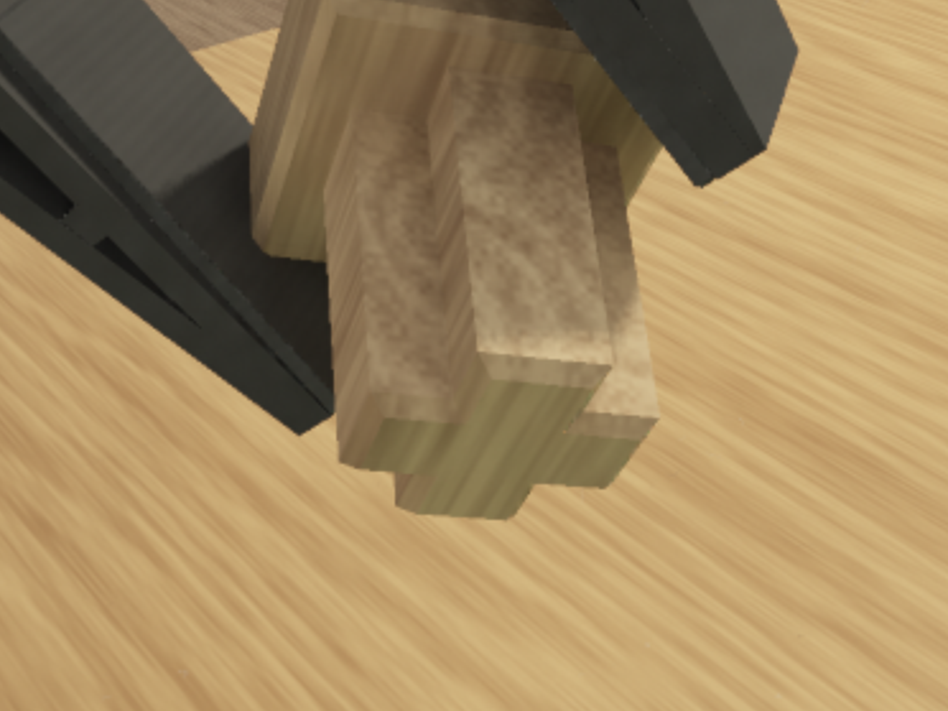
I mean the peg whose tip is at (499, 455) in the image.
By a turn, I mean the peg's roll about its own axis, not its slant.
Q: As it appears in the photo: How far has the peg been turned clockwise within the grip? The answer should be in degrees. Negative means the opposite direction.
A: -29
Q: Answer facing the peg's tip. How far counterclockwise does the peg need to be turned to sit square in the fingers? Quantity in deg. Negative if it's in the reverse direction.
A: -29
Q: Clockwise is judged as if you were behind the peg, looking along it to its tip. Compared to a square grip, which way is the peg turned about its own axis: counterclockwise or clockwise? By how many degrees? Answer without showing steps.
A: 29° clockwise
